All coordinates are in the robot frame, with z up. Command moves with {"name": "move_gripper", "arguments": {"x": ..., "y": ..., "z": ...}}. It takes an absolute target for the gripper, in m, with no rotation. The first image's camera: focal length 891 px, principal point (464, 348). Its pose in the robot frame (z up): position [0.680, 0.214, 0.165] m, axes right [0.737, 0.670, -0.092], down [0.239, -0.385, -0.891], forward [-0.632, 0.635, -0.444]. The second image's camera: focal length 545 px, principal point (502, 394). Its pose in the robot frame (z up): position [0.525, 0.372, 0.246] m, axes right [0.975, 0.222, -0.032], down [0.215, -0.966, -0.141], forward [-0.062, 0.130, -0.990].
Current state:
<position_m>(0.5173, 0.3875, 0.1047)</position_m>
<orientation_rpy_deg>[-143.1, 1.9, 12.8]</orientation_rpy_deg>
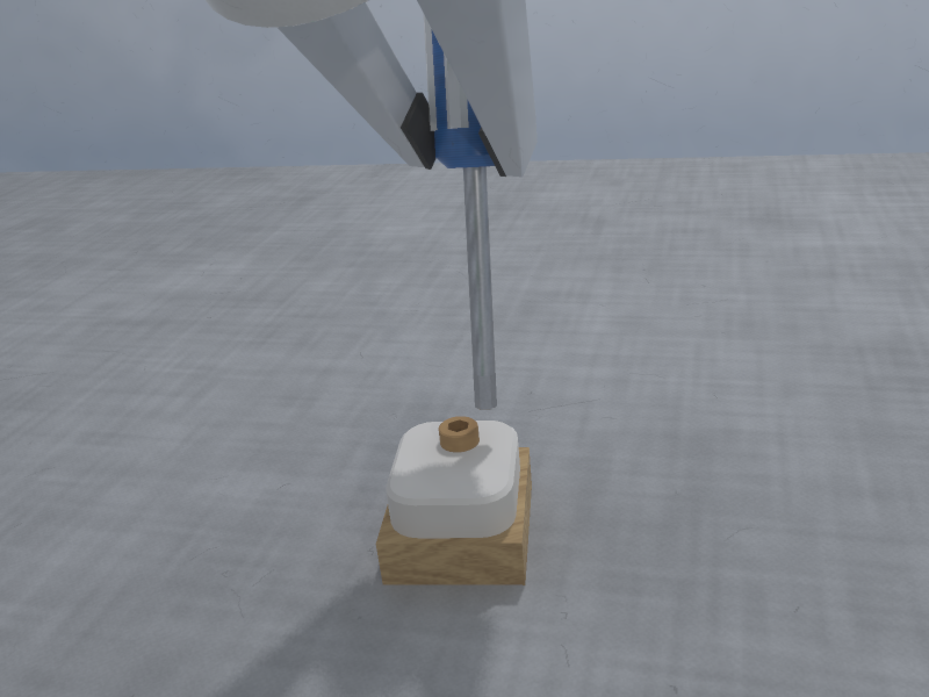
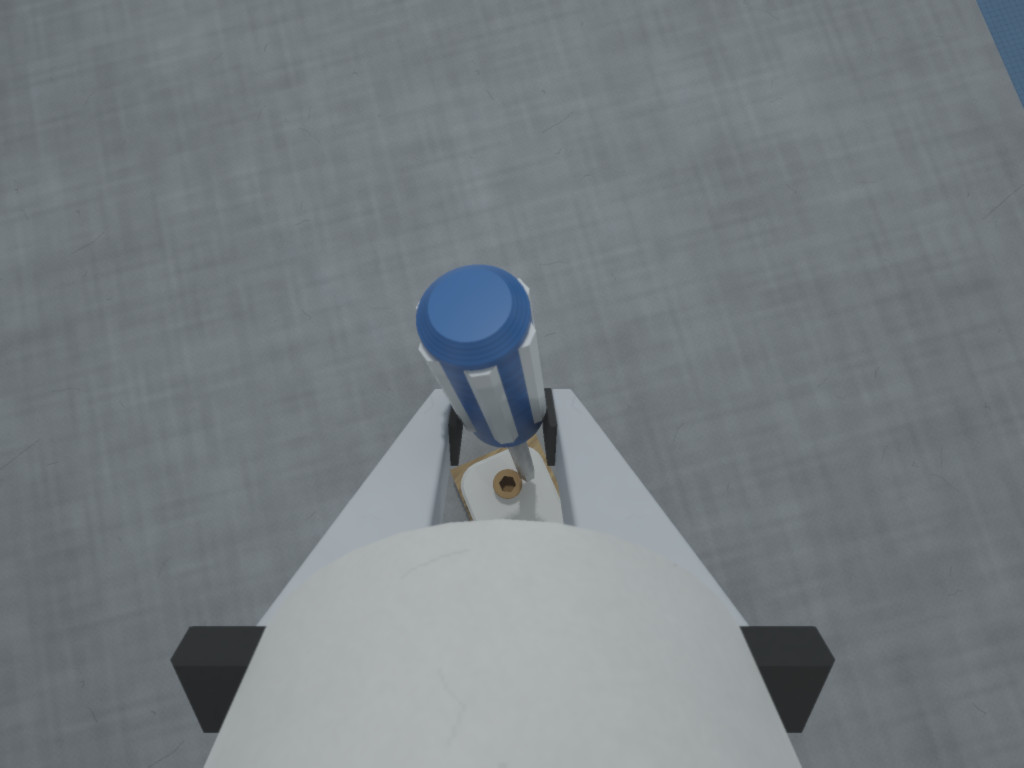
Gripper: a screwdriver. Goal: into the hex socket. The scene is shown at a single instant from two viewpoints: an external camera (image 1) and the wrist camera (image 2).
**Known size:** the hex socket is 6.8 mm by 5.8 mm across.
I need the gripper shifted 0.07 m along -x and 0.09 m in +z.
{"name": "move_gripper", "arguments": {"x": 0.4473, "y": 0.3875, "z": 0.1947}}
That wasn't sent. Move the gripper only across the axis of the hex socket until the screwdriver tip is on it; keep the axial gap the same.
{"name": "move_gripper", "arguments": {"x": 0.5107, "y": 0.3822, "z": 0.1047}}
